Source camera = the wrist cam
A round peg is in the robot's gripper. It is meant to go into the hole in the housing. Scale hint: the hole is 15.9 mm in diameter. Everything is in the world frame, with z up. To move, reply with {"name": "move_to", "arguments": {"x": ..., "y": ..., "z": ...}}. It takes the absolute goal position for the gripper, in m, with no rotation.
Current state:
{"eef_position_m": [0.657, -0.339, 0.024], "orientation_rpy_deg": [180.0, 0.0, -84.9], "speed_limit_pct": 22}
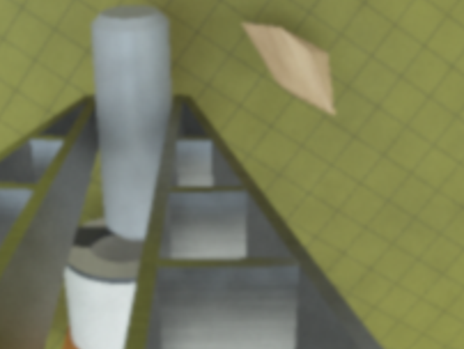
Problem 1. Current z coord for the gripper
0.024 m
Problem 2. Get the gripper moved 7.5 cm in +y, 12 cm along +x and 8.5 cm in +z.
{"name": "move_to", "arguments": {"x": 0.777, "y": -0.264, "z": 0.109}}
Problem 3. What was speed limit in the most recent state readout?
22%
